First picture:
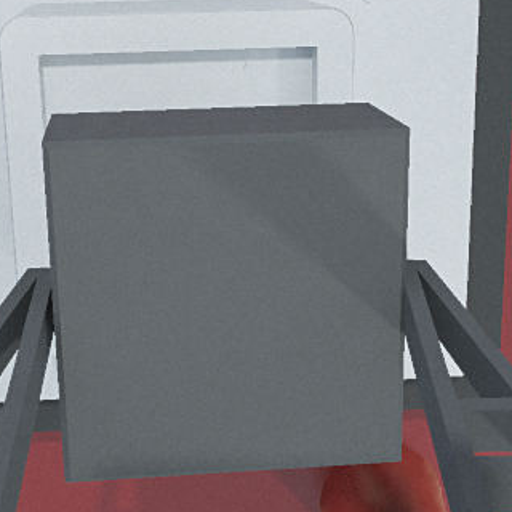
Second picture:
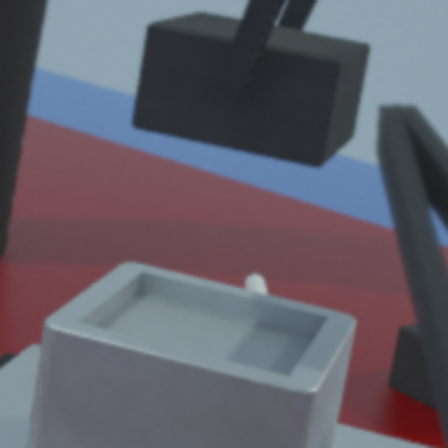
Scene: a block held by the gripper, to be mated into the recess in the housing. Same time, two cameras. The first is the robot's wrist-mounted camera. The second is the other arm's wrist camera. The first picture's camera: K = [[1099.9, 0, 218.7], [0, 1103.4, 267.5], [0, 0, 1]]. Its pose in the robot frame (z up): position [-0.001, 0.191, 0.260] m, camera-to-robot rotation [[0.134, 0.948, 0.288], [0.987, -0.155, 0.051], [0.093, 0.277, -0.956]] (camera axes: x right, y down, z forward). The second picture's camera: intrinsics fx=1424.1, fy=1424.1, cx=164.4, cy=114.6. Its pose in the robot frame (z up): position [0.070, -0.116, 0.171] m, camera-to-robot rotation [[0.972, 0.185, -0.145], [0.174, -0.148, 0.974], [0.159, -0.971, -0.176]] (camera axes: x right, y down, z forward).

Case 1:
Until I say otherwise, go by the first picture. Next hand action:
It's lined up and straight, so push it straight in.
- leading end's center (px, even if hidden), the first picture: [215, 259]
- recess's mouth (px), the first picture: [183, 188]
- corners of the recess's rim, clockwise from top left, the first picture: [37, 55], [317, 46], [316, 310], [55, 323]
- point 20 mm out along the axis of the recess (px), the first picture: [191, 214]
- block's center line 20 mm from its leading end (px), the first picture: [229, 304]
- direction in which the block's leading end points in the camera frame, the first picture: [-0.09, -0.28, 0.96]
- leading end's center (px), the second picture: [246, 135]
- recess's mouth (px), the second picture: [209, 319]
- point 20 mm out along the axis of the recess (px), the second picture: [224, 236]
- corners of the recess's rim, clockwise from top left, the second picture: [77, 322], [142, 271], [328, 316], [289, 376]
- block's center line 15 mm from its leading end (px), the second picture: [258, 69]
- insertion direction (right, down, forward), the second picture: [-0.16, 0.97, 0.18]
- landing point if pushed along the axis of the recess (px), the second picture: [214, 318]
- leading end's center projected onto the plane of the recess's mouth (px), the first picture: [193, 192]
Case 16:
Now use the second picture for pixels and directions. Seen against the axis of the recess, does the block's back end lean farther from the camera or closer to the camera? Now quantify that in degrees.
0 degrees
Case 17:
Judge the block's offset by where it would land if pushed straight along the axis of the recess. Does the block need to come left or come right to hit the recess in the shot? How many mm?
Left, 1.2 mm
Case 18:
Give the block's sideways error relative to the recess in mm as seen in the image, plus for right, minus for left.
+1.2 mm
